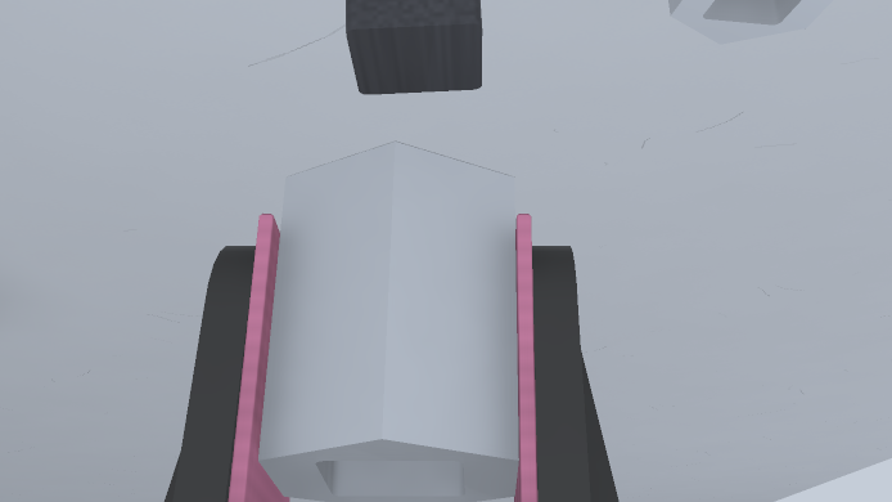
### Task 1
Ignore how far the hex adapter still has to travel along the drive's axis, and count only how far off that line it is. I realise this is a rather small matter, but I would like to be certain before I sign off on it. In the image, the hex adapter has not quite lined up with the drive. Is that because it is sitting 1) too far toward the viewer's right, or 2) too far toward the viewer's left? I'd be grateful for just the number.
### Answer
2
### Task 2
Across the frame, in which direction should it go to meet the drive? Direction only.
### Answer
right
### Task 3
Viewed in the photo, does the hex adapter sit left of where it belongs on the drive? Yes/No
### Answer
Yes
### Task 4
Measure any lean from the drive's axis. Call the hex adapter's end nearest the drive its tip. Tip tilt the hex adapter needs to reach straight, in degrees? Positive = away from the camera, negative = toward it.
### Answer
-7°
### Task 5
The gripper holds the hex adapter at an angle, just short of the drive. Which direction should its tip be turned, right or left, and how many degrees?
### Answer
Left, 4 degrees
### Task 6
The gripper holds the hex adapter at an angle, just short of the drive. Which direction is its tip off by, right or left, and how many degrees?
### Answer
Right, 4 degrees
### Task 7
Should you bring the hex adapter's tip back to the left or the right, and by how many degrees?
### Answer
The left, 4°
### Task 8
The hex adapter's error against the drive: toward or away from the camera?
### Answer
Away
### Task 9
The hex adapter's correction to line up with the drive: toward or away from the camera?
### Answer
Toward
